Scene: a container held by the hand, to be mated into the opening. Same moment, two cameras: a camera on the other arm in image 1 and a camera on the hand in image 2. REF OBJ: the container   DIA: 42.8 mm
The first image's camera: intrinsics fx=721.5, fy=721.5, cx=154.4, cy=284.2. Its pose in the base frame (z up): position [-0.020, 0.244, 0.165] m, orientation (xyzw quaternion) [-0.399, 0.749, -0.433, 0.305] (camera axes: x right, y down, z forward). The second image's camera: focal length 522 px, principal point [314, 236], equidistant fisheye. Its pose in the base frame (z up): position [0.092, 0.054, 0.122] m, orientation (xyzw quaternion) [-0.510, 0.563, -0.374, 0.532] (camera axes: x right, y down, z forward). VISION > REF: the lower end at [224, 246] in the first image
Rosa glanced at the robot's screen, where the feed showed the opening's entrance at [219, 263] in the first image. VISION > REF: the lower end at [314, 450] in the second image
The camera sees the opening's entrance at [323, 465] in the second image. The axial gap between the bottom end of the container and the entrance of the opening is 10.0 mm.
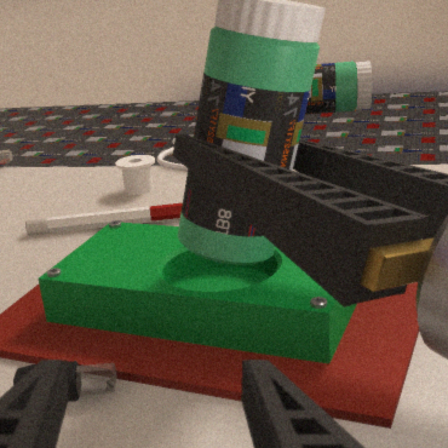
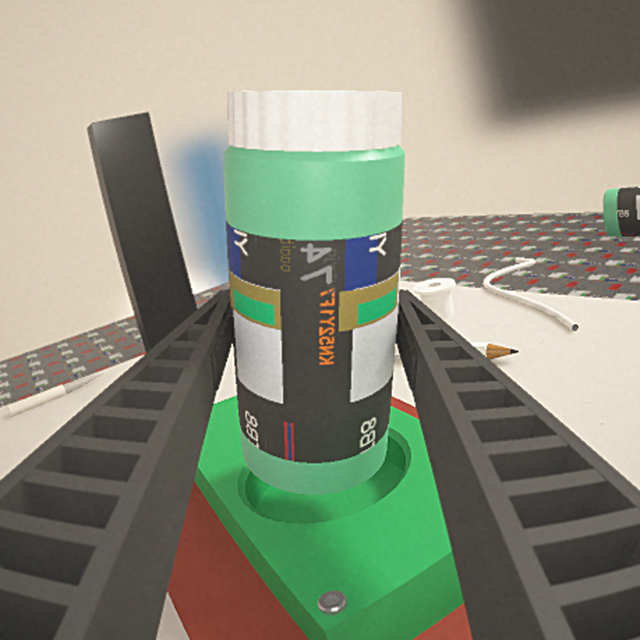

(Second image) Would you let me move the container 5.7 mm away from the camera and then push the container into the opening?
Not yet. Swing the container's top 11° left and 9° away from the camera, pivoting on its lower end. Then make that move, and slide it straight in.
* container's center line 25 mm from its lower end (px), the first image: [235, 192]
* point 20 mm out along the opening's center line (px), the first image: [215, 222]
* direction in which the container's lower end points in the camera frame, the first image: [-0.14, 0.90, 0.42]
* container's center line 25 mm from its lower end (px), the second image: [314, 381]
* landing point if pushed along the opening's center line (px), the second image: [321, 476]
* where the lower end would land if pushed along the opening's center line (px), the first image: [226, 267]
